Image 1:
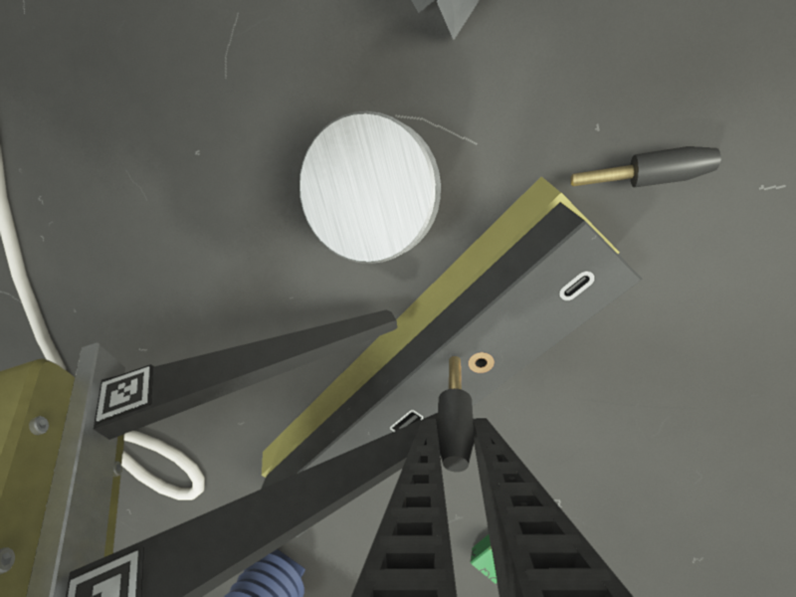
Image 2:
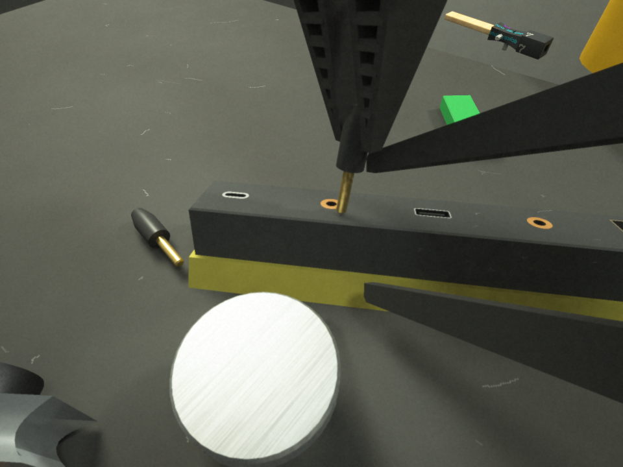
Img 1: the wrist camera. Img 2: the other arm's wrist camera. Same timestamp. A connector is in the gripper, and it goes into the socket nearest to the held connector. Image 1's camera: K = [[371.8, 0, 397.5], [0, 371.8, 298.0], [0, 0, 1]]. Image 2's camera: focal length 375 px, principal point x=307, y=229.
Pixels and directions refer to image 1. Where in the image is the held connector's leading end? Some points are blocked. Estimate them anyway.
x=454, y=359

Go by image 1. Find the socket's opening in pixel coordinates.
x=481, y=362

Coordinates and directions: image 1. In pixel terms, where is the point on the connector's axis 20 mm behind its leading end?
x=455, y=405

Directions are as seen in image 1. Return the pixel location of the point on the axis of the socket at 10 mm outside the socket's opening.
x=485, y=382

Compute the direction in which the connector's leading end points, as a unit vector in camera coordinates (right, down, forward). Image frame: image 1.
[0.12, -0.54, 0.83]

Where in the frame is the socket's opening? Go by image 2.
x=331, y=203

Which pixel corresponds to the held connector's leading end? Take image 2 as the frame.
x=340, y=211

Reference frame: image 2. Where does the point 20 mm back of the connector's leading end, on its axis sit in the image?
x=351, y=161

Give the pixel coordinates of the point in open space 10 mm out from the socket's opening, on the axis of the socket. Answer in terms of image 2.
x=332, y=180

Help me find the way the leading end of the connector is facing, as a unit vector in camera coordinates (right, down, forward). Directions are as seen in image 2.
[-0.13, 0.84, 0.53]

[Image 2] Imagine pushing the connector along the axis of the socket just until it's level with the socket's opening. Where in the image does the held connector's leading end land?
x=340, y=215

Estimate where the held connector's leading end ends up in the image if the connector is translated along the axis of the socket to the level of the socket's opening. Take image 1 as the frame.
x=454, y=356

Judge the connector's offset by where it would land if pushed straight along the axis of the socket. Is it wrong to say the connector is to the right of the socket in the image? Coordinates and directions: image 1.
Yes

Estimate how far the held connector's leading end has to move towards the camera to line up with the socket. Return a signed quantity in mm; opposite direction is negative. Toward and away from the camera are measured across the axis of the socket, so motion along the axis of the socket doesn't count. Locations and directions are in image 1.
-4.2

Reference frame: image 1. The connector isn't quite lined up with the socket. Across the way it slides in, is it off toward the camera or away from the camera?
toward

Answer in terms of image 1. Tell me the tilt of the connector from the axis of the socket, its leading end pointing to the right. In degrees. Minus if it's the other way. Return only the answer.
5

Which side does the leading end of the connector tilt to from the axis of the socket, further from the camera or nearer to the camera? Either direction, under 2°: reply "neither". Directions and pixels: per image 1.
nearer

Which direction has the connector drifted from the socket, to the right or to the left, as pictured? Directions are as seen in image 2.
It has drifted to the right.

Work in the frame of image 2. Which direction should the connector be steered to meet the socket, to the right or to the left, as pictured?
It should be steered to the left.
